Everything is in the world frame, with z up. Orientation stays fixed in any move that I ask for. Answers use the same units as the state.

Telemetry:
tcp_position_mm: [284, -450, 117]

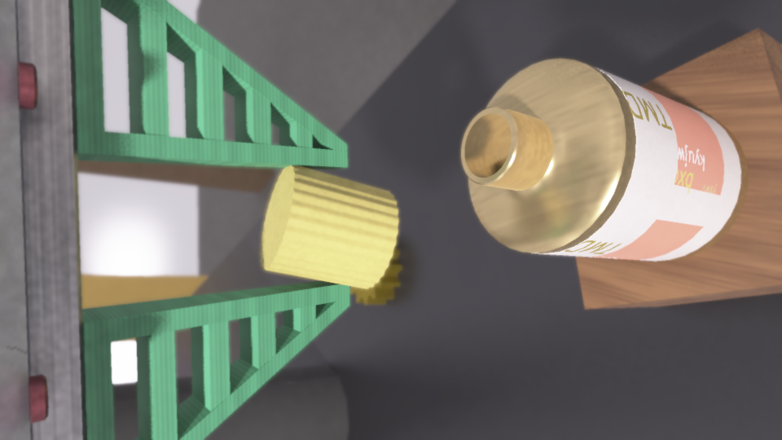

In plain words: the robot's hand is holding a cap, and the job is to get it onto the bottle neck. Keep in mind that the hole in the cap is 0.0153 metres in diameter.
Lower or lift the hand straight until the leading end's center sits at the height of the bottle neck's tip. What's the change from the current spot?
[0, 0, -12]

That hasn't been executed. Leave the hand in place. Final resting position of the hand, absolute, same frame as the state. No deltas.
[284, -450, 117]
